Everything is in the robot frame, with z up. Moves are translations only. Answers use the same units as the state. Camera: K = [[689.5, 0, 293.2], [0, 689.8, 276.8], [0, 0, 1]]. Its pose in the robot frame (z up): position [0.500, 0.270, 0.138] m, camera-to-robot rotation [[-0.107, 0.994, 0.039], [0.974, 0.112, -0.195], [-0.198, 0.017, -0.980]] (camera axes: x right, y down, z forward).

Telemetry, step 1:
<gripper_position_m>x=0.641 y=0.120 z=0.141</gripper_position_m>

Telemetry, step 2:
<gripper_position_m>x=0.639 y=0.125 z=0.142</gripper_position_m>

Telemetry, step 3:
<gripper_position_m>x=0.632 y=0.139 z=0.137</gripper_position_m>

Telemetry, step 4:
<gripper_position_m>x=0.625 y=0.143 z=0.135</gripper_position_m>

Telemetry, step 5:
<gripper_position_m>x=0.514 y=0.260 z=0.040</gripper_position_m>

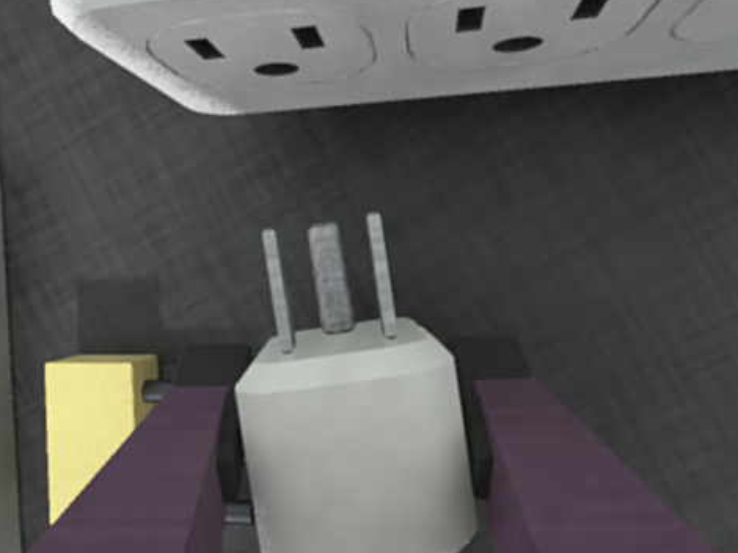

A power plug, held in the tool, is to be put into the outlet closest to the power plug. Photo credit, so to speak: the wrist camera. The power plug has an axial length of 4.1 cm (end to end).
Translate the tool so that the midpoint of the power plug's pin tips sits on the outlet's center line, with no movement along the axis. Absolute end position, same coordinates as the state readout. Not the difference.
x=0.515 y=0.255 z=0.044
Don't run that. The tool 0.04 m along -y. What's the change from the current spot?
x=0.000 y=-0.040 z=0.000
